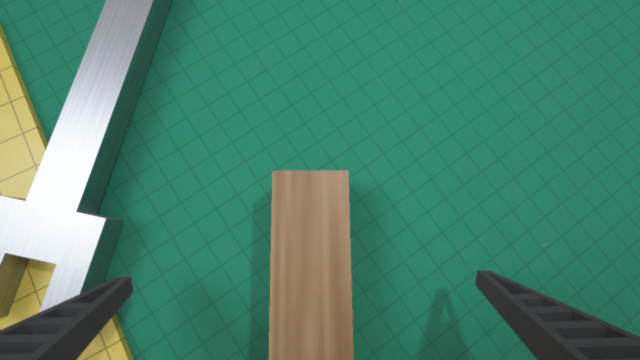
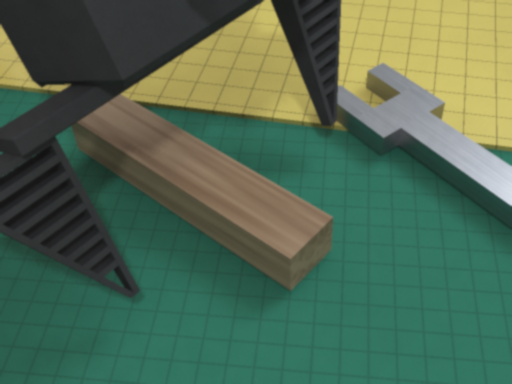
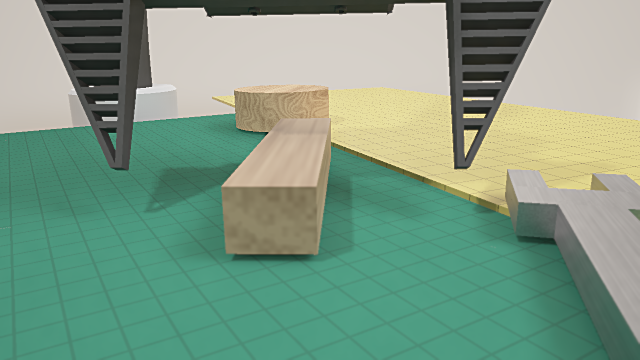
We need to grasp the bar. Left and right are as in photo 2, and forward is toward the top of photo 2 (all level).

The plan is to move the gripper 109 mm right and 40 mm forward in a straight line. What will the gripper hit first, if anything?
The bar
